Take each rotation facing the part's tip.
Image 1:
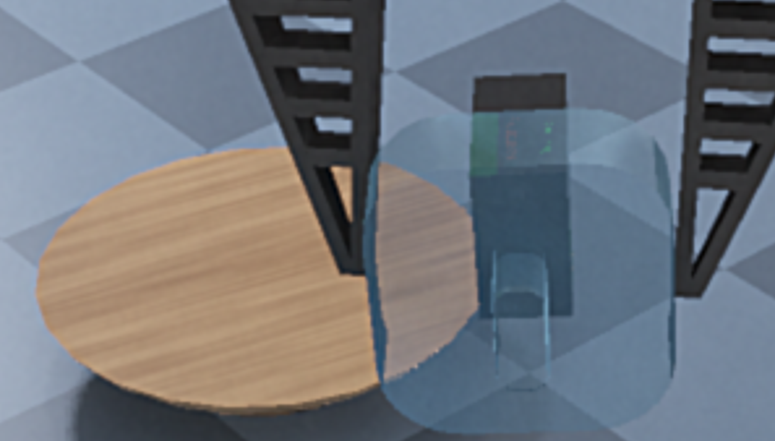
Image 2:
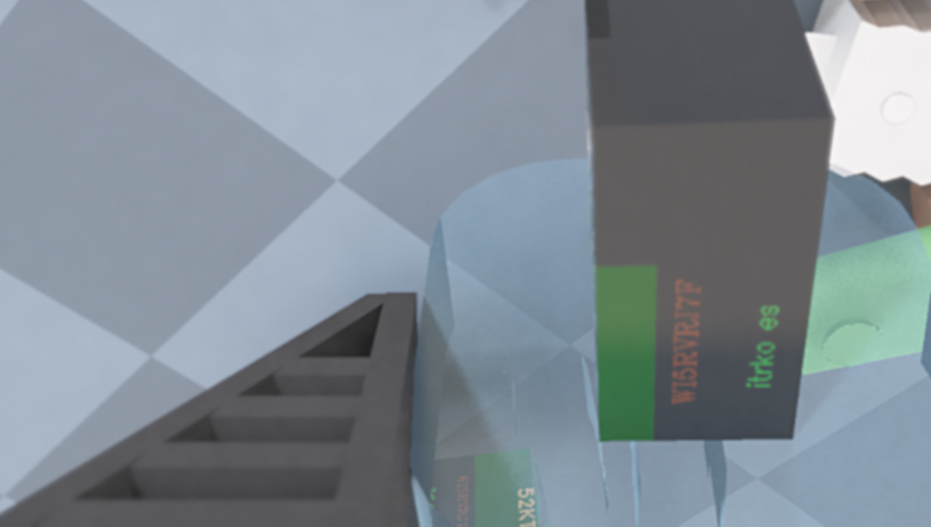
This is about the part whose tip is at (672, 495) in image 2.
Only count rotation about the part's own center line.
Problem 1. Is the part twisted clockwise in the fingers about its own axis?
no
